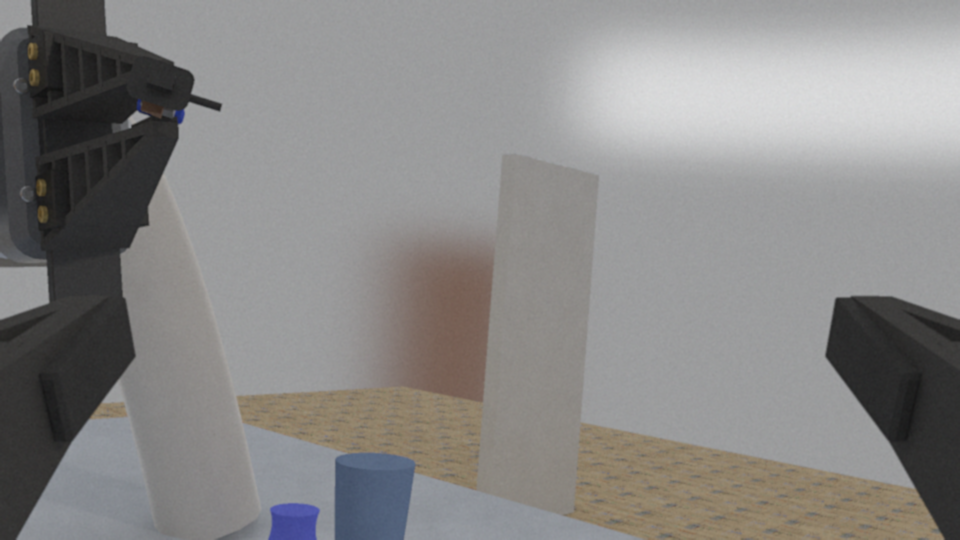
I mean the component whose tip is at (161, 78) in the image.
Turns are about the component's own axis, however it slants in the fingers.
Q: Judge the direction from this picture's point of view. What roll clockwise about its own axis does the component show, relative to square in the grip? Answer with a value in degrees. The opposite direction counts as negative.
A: +18

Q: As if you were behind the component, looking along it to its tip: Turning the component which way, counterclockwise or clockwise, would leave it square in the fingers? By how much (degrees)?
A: 18 degrees clockwise
